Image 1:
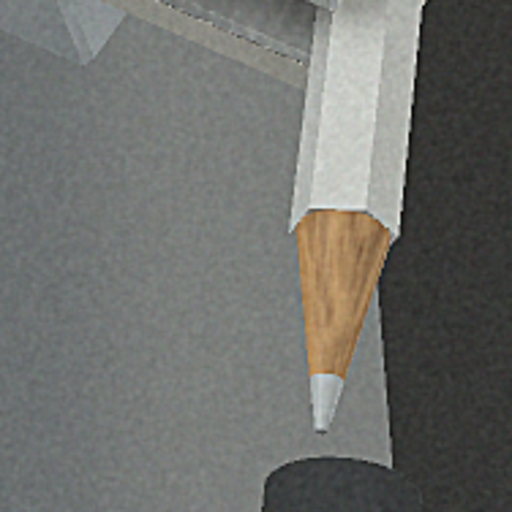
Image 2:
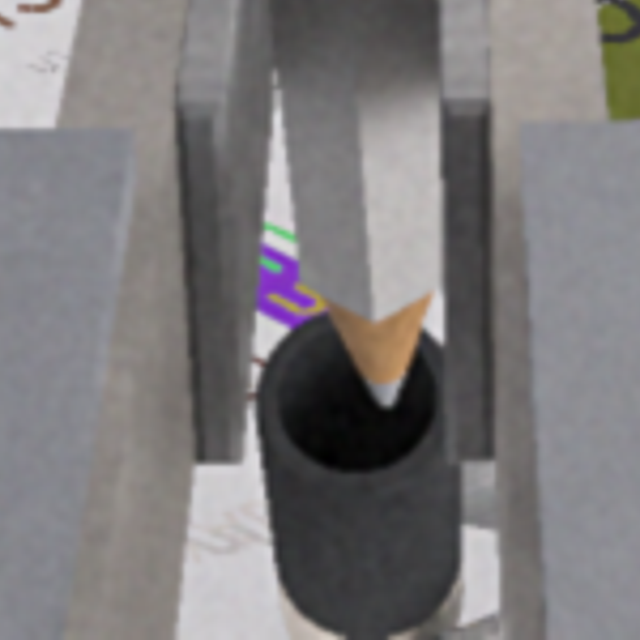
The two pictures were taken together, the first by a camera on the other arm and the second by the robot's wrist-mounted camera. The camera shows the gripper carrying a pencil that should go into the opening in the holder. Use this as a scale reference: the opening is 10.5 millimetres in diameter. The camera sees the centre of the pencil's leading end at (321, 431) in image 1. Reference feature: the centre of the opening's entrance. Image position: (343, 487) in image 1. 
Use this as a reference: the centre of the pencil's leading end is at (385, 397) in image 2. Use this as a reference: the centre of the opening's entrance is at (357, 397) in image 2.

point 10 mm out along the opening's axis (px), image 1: (353, 383)
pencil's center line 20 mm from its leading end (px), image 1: (343, 230)
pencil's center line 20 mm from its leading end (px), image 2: (374, 241)
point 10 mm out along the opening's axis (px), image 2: (351, 326)
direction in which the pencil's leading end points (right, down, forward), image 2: [0.03, 0.66, 0.75]
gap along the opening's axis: 4.3 mm
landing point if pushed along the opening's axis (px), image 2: (387, 427)
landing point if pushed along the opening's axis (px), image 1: (316, 477)
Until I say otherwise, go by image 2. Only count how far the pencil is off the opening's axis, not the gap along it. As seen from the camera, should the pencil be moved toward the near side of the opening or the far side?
far
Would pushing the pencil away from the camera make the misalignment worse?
No
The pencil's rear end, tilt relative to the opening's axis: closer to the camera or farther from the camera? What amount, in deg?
1° farther
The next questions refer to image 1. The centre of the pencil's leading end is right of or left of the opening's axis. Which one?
left
